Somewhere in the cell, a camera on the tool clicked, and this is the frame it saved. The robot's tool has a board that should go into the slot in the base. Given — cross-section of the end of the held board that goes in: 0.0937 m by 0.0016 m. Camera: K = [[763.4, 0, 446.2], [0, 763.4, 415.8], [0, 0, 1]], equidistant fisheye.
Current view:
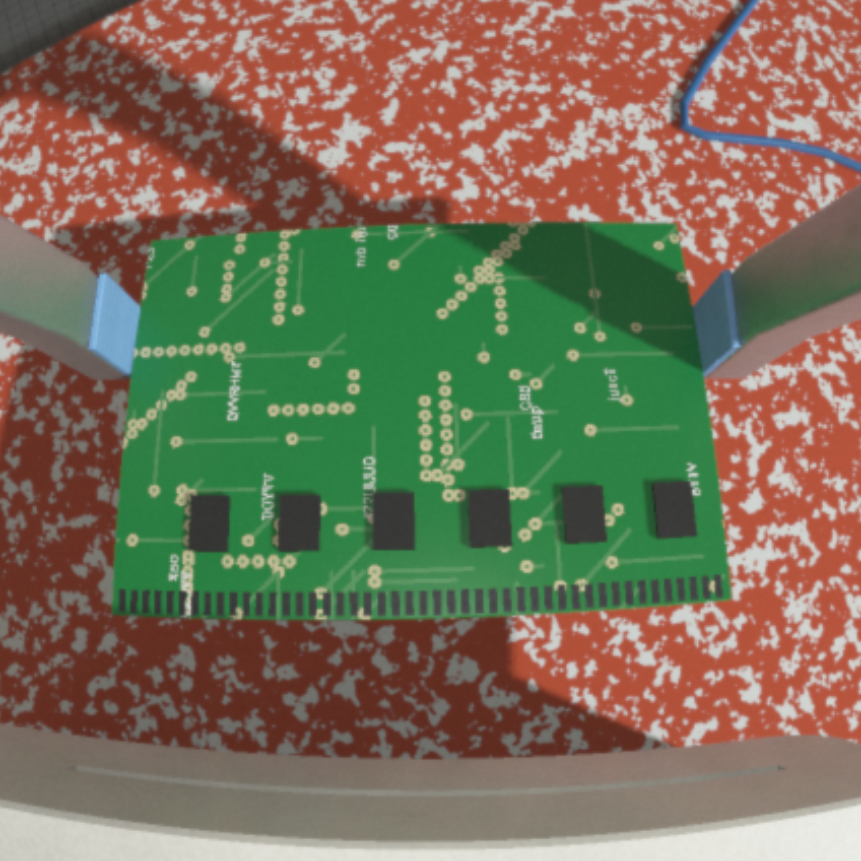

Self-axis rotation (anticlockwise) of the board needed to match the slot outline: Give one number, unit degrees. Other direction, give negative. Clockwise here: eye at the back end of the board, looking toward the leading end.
2
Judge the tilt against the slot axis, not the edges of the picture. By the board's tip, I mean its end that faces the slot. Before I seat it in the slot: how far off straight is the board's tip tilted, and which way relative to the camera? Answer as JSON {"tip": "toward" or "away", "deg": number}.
{"tip": "toward", "deg": 7}
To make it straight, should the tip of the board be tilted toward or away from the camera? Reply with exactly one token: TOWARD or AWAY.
AWAY
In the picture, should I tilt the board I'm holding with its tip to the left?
Yes
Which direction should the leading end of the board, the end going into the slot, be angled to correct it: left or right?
left
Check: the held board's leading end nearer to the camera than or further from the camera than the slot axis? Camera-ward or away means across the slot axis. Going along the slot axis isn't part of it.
further
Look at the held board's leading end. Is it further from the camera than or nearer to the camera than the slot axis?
further
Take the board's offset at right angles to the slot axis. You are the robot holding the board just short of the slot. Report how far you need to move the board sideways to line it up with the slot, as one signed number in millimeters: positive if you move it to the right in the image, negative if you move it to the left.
+1.3 mm
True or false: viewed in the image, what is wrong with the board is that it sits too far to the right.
False
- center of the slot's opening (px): (428,793)
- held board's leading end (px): (417,618)
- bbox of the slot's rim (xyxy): [76, 766, 777, 770]
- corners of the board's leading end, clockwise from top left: (125,615), (717,600), (713,602), (129,616)
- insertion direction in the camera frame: [0.00, 0.98, -0.22]
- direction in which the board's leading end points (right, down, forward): [0.03, 0.94, -0.33]
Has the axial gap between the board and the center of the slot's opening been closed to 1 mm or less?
no
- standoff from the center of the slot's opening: 21.7 mm
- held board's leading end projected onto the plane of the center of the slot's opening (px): (418,764)
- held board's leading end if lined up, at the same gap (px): (427,624)
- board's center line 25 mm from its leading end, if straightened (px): (418,448)
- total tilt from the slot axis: 7°
